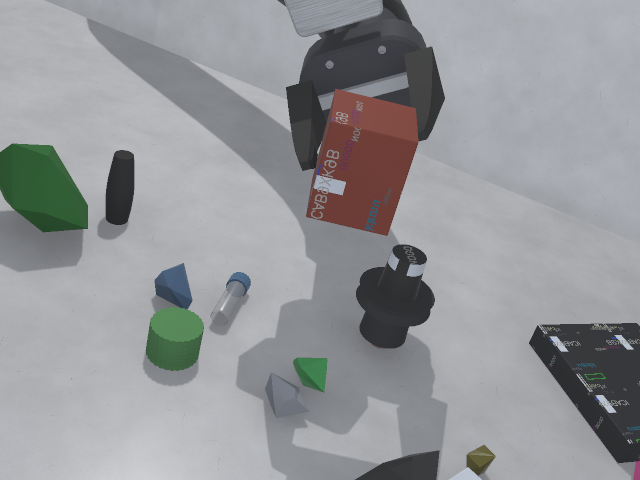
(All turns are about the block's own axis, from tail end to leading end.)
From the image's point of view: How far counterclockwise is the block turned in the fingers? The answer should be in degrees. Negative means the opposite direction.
-31
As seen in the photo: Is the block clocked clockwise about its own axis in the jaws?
Yes
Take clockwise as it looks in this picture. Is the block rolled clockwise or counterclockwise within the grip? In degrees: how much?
31° clockwise
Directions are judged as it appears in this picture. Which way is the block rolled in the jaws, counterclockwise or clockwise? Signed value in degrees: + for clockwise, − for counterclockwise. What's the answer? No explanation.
+31
